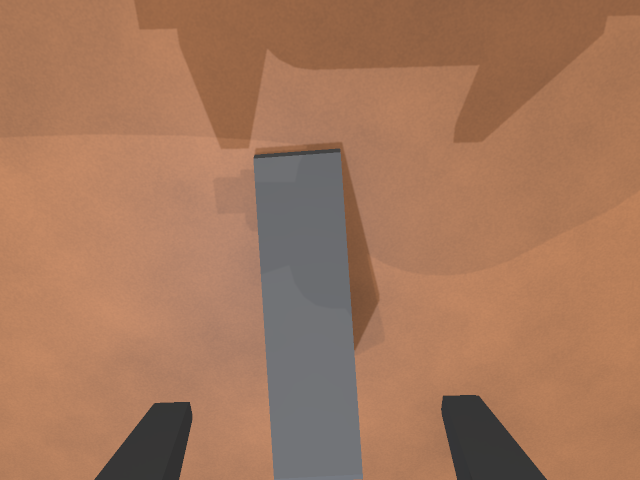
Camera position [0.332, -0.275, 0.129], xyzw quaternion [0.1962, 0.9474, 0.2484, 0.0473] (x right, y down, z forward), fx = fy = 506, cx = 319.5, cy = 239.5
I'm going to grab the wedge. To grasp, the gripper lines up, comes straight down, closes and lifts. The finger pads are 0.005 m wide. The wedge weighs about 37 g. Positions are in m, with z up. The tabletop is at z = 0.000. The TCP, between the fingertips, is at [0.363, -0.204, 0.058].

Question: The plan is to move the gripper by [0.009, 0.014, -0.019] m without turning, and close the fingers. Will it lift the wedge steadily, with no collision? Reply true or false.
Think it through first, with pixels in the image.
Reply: Open fingertips: [205, 397] and [406, 392]
Their height above the table: 0.039 m
Way in: clear.
Between the pads: nothing. They close 0.006 m short of it.
Answer: false
